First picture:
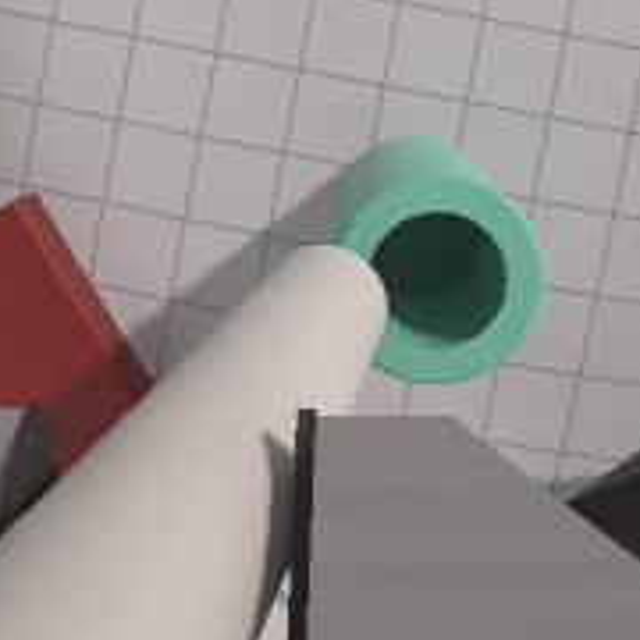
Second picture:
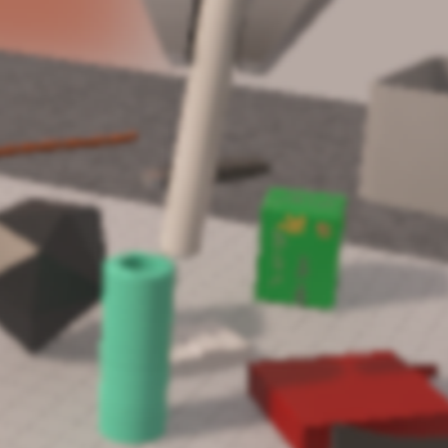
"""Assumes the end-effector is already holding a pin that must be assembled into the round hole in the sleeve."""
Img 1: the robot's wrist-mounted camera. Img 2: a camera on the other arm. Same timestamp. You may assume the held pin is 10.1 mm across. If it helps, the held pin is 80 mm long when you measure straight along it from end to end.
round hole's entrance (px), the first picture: [437, 281]
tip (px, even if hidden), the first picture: [324, 305]
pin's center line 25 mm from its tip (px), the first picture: [274, 381]
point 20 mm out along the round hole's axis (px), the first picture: [456, 332]
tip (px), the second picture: [179, 252]
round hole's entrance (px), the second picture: [141, 263]
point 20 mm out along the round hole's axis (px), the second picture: [146, 186]
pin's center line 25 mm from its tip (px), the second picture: [196, 157]
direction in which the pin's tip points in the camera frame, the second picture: [-0.17, 0.95, 0.26]
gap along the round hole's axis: 3.8 mm
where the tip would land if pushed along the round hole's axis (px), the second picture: [178, 266]
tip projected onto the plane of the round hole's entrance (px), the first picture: [325, 296]

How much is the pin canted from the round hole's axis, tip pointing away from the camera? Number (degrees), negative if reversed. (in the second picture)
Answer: +1

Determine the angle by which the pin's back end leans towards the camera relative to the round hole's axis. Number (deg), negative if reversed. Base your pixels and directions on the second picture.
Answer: +1

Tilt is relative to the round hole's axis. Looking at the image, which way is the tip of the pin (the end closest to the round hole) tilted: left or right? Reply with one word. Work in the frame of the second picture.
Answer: left

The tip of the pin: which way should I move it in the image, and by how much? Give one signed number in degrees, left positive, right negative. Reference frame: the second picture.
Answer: -6°

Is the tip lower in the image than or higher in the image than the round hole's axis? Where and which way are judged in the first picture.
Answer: lower

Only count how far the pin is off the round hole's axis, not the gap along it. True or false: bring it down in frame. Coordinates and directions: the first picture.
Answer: False

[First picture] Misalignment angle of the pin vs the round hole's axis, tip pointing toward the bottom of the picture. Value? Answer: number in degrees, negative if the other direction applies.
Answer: 0

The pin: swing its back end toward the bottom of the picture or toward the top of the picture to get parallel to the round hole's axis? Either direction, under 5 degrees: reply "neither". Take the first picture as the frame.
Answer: neither
